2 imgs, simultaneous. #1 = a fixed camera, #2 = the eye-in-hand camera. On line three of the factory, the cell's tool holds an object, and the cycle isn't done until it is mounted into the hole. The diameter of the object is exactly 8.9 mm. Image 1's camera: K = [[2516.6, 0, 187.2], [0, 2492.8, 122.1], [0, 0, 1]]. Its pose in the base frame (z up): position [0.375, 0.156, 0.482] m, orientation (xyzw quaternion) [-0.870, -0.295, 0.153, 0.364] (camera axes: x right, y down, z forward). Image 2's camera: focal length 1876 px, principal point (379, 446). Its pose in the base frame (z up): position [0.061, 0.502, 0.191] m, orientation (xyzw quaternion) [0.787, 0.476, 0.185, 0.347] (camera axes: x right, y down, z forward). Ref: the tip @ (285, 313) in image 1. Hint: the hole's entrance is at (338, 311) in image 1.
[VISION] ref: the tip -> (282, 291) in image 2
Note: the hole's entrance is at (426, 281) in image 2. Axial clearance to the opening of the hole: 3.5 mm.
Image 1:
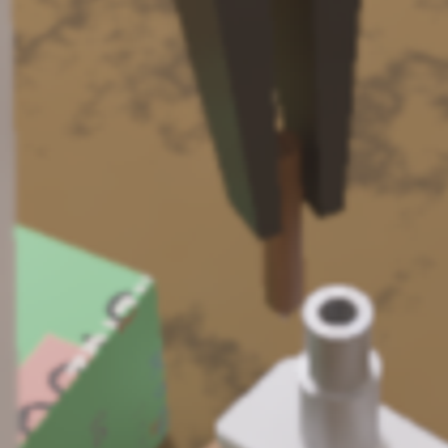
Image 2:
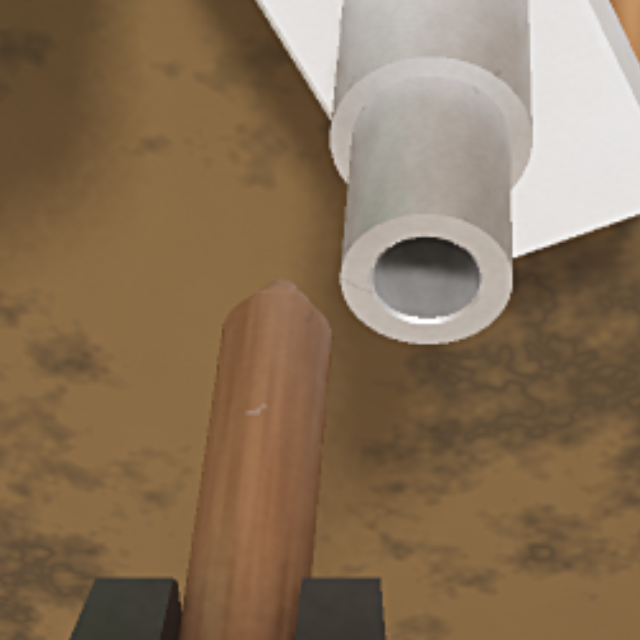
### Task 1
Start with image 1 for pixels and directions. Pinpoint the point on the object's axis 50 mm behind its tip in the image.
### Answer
(278, 150)
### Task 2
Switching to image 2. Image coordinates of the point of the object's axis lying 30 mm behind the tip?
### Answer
(250, 570)
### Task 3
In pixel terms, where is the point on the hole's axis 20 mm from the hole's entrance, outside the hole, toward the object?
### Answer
(420, 453)
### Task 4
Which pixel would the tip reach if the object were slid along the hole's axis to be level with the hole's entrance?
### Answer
(285, 264)
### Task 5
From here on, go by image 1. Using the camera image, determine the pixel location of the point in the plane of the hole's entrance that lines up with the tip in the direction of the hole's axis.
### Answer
(285, 324)
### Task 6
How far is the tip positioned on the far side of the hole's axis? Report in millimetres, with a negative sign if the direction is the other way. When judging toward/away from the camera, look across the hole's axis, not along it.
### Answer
-3.4
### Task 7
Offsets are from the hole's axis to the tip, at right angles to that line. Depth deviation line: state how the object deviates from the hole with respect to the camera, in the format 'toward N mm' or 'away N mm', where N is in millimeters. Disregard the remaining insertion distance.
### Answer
toward 3.4 mm
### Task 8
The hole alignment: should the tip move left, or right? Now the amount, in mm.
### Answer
Right, 11.5 mm
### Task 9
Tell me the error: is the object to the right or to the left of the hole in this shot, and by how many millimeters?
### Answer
To the left, 11.5 millimeters
